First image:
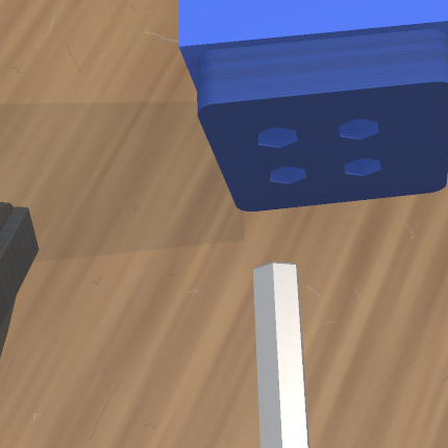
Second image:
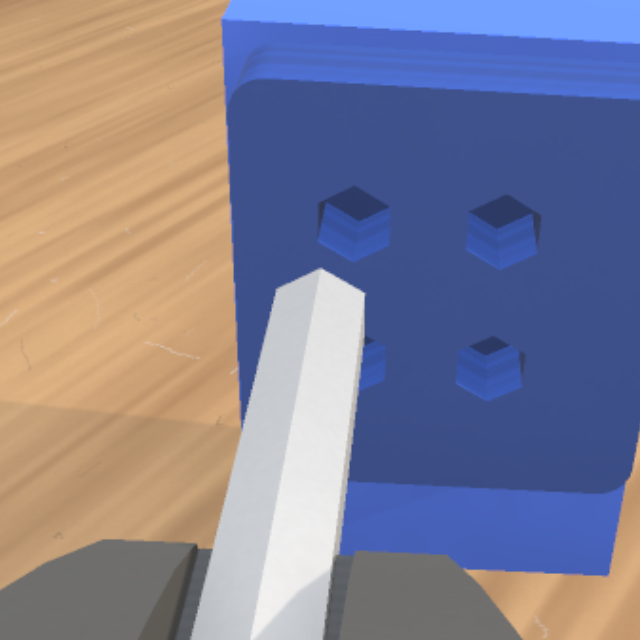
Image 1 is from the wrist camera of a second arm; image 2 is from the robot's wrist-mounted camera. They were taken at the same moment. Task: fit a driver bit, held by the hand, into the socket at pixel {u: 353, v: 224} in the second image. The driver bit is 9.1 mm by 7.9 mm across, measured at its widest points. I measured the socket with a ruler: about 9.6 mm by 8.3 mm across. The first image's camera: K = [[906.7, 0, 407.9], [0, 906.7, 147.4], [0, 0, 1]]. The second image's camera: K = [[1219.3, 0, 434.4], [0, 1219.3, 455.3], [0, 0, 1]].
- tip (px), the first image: (275, 268)
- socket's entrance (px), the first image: (276, 137)
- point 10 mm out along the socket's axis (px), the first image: (279, 181)
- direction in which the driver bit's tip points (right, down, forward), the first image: [-0.12, -0.89, 0.45]
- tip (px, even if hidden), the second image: (321, 310)
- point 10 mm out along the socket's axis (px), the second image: (347, 265)
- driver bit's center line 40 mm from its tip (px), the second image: (267, 614)
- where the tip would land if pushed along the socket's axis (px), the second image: (345, 175)
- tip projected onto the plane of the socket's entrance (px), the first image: (268, 124)
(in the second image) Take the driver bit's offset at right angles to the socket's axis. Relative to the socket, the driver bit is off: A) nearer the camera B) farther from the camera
A
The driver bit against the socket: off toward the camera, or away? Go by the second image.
toward the camera
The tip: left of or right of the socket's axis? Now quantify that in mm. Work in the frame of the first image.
left, 1.6 mm
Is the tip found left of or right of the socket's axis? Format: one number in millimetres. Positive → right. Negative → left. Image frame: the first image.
-1.6
